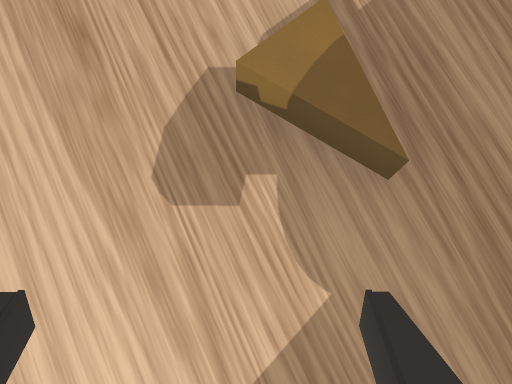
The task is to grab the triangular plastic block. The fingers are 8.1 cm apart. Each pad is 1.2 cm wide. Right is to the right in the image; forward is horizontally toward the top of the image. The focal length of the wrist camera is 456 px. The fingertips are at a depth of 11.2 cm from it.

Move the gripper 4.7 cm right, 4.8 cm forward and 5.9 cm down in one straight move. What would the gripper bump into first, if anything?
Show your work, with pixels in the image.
Path of the gripper's tip: (198, 307) to (333, 186)
Height above the table: 5.6 cm to -0.3 cm
After 7.9 cm, a finger hits the table at (214, 208).
Answer: The table

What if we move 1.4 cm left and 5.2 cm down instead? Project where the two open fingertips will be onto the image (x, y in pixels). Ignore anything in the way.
(54, 311) and (285, 310)

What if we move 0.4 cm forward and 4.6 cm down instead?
(91, 297) and (326, 297)

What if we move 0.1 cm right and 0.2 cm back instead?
(33, 315) and (365, 314)

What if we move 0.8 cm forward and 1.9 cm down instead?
(63, 280) and (343, 280)

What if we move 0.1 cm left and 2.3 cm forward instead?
(40, 214) and (354, 215)
